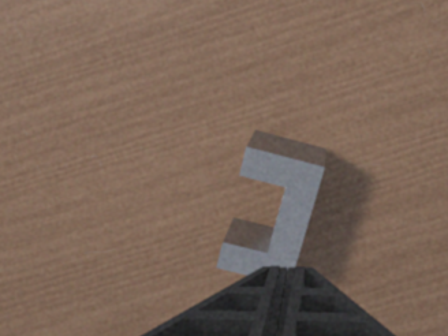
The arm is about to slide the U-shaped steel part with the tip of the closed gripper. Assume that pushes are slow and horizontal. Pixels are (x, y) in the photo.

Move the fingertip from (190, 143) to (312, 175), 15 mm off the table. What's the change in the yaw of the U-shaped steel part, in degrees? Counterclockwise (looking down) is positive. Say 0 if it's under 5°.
-48
